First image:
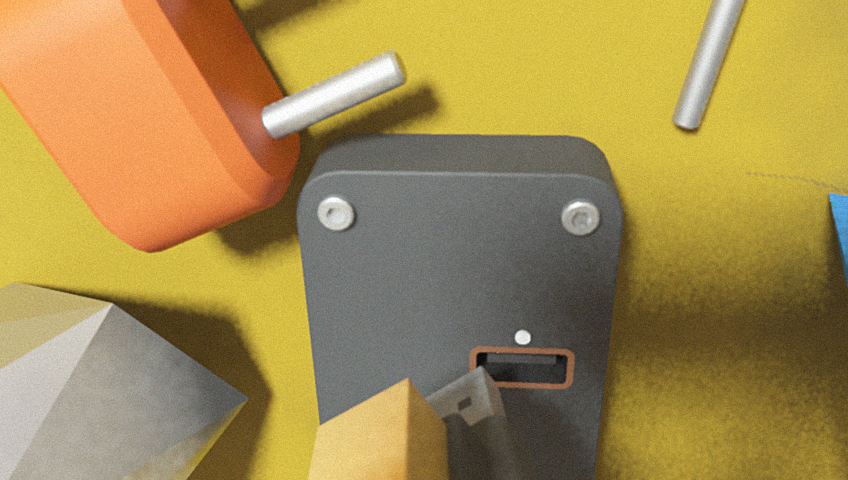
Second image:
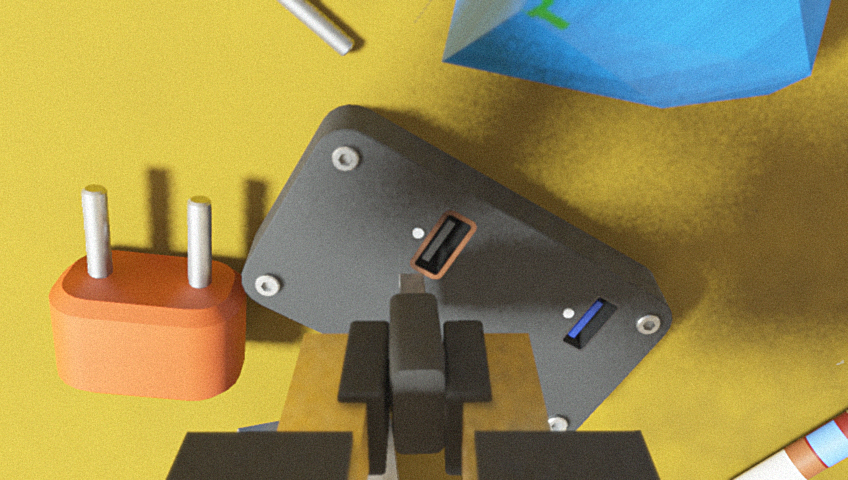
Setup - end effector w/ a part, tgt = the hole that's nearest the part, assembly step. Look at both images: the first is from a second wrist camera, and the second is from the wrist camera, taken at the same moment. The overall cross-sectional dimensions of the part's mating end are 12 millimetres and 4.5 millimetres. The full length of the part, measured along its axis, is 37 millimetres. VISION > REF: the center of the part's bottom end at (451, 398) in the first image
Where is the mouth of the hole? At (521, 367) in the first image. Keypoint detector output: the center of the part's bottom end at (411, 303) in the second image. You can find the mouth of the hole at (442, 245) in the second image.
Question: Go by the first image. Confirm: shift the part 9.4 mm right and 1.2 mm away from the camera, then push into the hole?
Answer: Not yet. Swing the part's tail end 9° left and 4° away from the camera, pivoting on its tip. Roll it 32° clockwise, as seen from its tail end. Then make that move, and guide it straight in.
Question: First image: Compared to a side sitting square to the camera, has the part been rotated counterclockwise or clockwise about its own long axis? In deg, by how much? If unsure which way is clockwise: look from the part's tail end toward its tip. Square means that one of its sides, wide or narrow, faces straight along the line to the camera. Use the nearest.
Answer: 25° counterclockwise
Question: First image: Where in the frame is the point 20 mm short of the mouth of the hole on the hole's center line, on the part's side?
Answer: (525, 472)
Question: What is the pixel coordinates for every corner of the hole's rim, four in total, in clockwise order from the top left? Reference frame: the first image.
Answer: (476, 351), (568, 354), (565, 384), (475, 380)
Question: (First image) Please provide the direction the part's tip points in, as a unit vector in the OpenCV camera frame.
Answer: [-0.07, -0.43, 0.90]
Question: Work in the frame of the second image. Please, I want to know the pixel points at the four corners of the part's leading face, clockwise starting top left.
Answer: (398, 273), (423, 272), (424, 332), (400, 332)
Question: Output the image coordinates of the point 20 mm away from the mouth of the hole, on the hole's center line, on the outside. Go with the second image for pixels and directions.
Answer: (446, 304)
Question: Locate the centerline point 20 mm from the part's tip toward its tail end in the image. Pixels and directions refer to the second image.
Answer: (415, 354)
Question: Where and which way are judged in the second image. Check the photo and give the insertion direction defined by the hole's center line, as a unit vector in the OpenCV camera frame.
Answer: [-0.02, -0.49, 0.87]
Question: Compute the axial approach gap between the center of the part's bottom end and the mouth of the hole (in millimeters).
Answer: 8.3
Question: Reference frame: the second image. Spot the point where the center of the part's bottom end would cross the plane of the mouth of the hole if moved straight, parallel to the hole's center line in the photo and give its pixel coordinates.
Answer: (411, 279)
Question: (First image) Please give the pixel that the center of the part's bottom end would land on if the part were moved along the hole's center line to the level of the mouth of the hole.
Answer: (454, 359)
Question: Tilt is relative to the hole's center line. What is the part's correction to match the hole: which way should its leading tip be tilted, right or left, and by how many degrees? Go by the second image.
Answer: Right, 2 degrees
